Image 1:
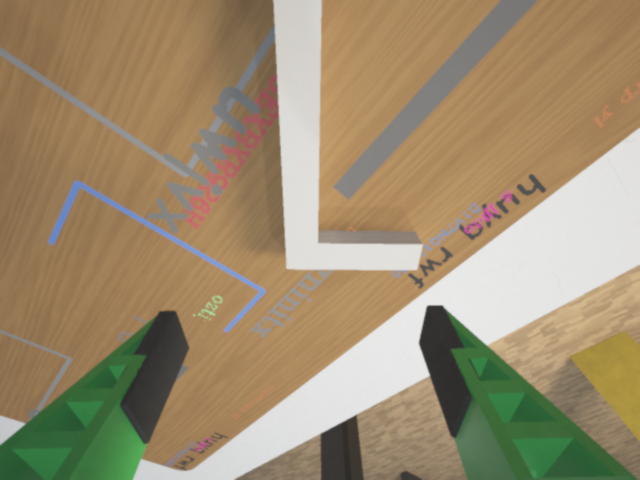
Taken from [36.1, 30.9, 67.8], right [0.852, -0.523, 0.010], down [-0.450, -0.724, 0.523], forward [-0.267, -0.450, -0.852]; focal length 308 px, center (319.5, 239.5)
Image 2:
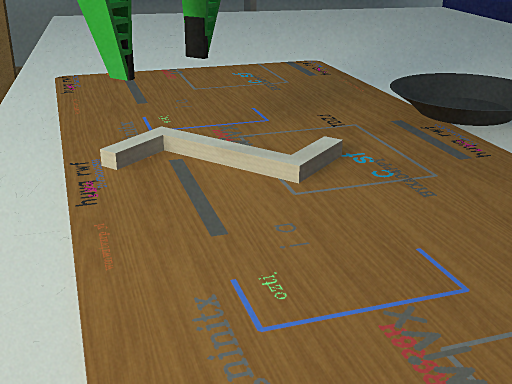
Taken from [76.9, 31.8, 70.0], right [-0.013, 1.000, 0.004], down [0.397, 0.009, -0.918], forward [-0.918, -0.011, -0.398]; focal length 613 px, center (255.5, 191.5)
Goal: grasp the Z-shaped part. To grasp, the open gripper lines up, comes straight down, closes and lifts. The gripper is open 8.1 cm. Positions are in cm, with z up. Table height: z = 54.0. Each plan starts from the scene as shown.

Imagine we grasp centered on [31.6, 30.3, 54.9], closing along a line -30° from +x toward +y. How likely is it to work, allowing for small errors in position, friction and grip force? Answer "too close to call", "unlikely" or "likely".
likely

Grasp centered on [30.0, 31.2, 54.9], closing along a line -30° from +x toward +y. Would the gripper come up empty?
Yes.

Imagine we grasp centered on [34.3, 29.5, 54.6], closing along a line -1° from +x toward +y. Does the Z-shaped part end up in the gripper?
Yes

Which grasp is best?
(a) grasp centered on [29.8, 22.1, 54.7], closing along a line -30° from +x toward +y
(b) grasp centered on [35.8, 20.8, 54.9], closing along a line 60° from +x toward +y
(b)
